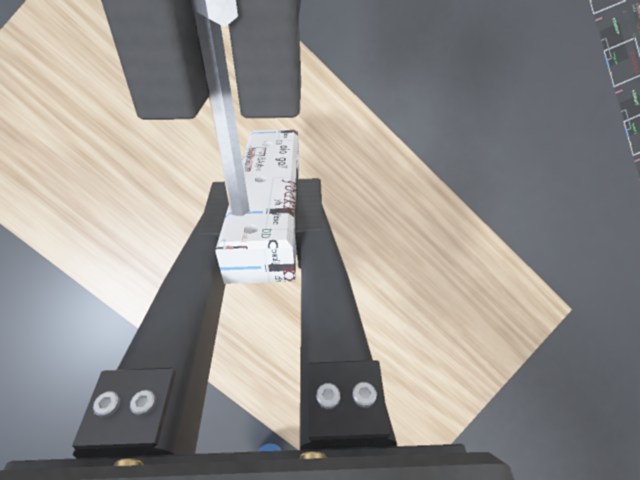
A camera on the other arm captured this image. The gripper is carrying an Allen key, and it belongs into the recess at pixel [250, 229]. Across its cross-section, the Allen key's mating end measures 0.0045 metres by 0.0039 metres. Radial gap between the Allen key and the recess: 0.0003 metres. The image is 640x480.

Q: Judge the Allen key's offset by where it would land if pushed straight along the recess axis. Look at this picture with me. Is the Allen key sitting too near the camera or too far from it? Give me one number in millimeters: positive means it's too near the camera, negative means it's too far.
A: +24.9 mm

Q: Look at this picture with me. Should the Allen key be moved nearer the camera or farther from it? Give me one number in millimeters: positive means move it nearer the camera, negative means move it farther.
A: -24.9 mm

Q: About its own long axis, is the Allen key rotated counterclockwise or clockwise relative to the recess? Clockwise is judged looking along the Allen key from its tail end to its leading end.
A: Counterclockwise

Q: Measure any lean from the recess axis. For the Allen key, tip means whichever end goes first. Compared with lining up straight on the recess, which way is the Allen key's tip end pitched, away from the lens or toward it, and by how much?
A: Toward the lens, 2°

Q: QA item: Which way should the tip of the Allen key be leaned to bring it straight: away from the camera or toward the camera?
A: The tip should be leaned 2° away from the camera.

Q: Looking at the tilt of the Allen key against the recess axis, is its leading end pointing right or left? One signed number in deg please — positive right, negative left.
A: -1
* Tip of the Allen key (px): (240, 212)
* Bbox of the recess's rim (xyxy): [243, 224, 258, 233]
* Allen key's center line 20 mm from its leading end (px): (224, 123)
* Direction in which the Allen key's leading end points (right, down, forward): [0.02, 0.80, 0.60]
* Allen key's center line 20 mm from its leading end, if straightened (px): (223, 125)
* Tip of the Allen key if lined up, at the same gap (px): (239, 161)
